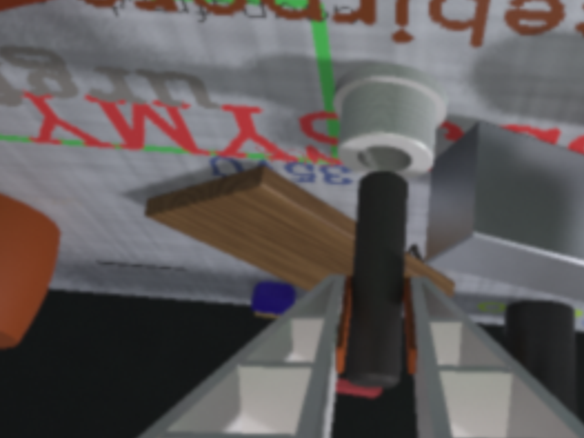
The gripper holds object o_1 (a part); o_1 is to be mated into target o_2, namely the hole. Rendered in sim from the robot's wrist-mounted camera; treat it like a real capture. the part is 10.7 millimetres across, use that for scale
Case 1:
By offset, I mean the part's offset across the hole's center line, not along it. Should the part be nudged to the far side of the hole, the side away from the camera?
No
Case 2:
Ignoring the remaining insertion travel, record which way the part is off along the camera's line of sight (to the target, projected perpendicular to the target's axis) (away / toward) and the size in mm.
Away, 3 mm
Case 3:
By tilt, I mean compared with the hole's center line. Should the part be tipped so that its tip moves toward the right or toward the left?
Its tip should move toward the right.
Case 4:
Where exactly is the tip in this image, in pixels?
[383, 180]
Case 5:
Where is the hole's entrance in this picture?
[385, 159]
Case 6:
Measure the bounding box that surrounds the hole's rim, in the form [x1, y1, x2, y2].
[357, 145, 412, 172]
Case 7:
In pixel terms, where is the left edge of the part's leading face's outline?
[363, 178]
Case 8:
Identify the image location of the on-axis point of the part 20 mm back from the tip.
[378, 268]
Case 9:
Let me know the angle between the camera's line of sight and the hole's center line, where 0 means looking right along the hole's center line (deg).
62°
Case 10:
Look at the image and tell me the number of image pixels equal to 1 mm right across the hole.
4.7
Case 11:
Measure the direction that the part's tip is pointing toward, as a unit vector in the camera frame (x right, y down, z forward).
[0.05, -0.96, 0.28]
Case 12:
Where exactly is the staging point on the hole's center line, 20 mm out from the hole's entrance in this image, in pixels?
[376, 247]
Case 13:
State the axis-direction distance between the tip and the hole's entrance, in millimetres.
4 mm
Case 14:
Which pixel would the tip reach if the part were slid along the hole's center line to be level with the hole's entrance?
[385, 165]
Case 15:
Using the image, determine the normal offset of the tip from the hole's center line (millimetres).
3 mm
